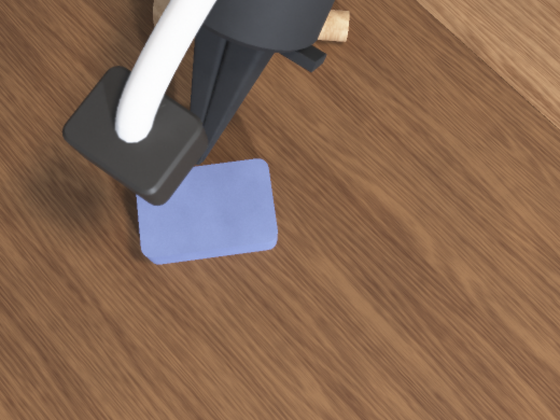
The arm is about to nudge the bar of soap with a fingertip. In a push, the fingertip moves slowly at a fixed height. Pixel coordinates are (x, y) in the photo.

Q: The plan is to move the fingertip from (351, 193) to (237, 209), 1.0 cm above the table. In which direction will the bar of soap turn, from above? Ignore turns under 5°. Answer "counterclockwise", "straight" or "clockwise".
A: straight
